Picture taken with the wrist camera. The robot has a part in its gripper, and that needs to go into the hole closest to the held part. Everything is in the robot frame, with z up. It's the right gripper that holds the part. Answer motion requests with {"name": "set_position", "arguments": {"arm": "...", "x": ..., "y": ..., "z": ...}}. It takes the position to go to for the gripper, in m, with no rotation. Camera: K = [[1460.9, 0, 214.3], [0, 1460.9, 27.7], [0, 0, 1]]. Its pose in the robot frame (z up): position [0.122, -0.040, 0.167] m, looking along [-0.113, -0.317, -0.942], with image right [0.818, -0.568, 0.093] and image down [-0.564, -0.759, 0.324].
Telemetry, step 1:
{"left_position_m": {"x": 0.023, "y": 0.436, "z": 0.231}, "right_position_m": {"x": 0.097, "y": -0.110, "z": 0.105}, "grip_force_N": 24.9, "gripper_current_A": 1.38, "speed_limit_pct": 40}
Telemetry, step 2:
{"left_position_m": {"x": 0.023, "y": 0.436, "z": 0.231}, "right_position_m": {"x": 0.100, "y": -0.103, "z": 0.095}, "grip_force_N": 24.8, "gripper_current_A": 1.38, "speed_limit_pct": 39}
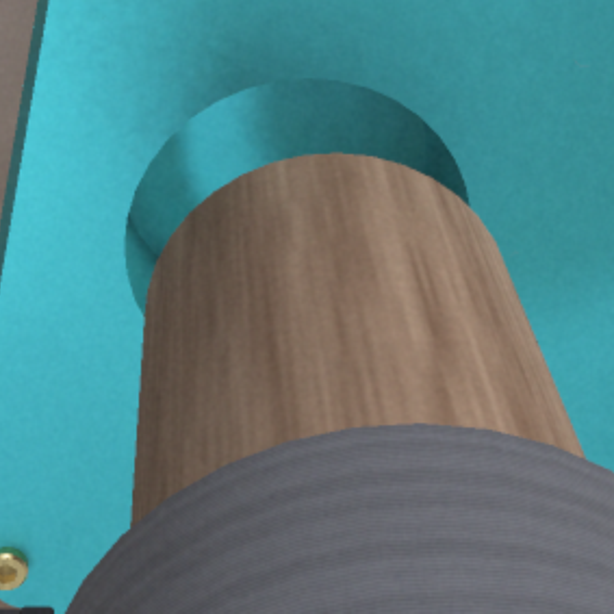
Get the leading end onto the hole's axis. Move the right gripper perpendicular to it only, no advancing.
{"name": "set_position", "arguments": {"arm": "right", "x": 0.099, "y": -0.104, "z": 0.095}}
